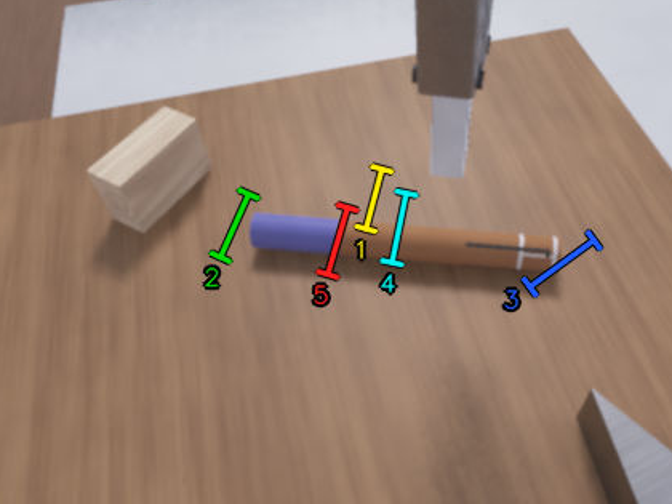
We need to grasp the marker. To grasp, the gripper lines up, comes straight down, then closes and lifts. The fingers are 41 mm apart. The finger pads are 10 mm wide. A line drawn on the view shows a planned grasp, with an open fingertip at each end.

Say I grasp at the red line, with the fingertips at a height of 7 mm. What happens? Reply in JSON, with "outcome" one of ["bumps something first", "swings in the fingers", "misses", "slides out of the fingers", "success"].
{"outcome": "success"}
